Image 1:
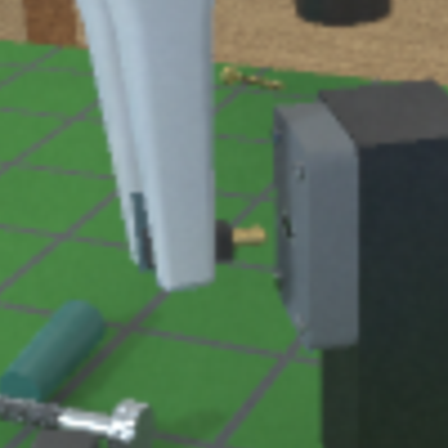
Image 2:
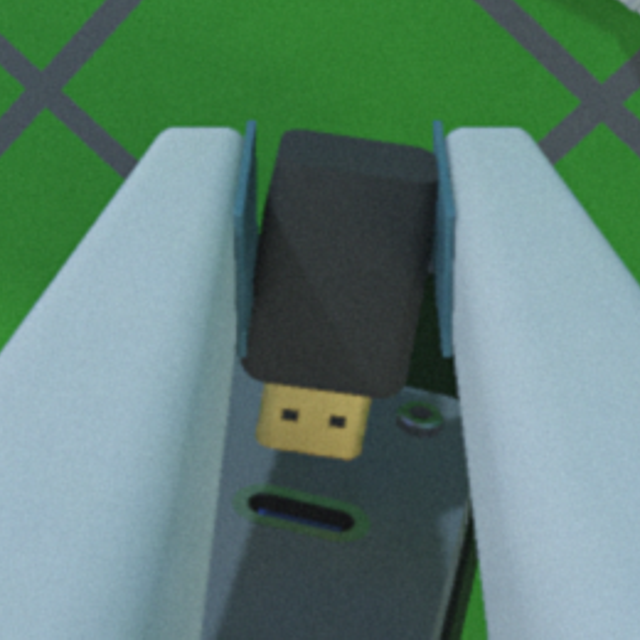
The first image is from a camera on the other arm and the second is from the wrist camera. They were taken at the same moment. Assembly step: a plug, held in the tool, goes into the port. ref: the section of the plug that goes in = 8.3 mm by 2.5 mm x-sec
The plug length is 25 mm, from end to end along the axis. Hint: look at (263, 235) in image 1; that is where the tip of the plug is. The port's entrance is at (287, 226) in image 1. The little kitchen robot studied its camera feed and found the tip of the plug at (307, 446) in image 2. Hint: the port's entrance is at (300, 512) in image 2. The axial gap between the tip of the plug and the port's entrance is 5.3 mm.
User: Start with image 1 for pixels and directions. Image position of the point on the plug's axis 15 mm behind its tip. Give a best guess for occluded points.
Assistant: (192, 243)
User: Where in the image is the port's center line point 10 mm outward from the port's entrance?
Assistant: (240, 232)
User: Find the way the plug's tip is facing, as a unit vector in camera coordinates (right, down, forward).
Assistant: [0.99, -0.12, 0.08]
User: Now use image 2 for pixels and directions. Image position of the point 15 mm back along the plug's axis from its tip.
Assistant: (338, 275)
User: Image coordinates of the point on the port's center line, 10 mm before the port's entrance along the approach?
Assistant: (315, 402)
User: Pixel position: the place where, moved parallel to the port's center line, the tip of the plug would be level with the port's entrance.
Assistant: (299, 503)
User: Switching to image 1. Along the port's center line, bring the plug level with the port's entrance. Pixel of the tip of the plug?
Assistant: (288, 232)
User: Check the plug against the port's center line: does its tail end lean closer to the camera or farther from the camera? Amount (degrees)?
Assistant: 2° farther
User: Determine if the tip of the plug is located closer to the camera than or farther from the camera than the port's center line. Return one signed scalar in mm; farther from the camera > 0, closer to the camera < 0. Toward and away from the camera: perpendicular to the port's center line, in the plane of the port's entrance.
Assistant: 0.2
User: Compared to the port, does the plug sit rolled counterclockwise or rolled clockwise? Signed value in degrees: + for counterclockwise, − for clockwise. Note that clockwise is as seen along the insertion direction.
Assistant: 12
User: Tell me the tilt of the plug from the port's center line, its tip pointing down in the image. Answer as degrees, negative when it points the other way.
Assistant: 0
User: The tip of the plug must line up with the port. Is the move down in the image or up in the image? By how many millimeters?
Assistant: 1.2 mm up
